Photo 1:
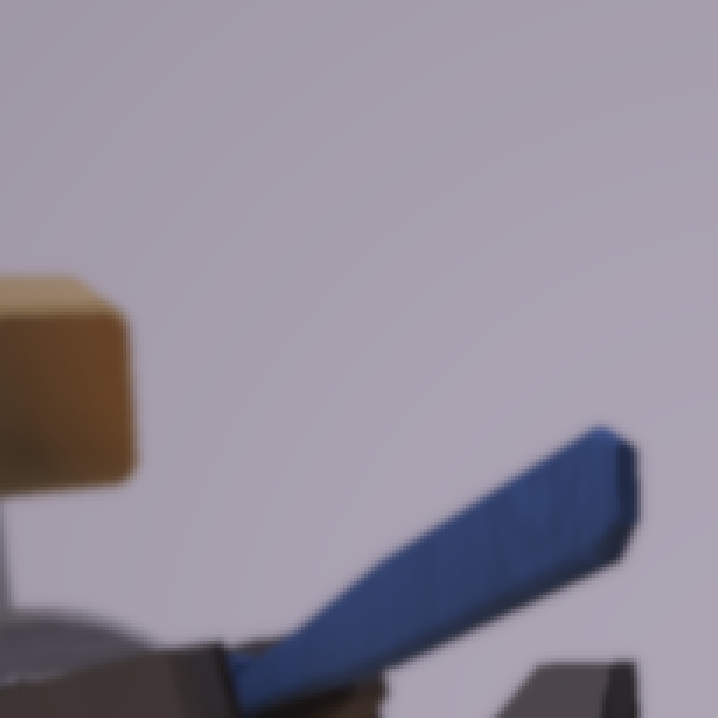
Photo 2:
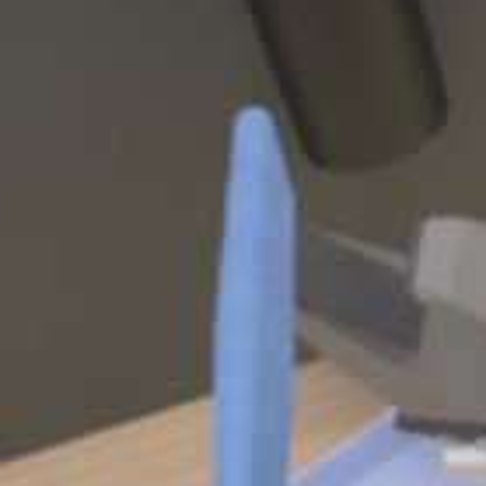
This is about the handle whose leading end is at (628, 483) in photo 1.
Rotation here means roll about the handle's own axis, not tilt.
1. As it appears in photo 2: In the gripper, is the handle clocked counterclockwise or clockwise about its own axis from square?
Counterclockwise

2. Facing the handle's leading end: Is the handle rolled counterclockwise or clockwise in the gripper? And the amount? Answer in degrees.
Clockwise, 15°

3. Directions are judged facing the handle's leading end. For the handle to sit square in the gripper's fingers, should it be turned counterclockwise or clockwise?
Counterclockwise
